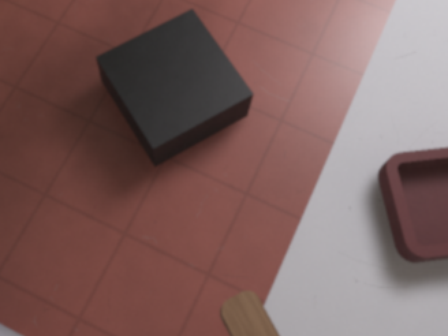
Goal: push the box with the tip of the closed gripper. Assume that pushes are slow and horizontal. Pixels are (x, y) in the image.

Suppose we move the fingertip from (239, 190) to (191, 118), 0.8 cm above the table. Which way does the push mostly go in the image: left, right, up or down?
up

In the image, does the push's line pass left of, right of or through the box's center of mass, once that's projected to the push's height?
Through it

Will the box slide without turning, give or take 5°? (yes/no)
yes
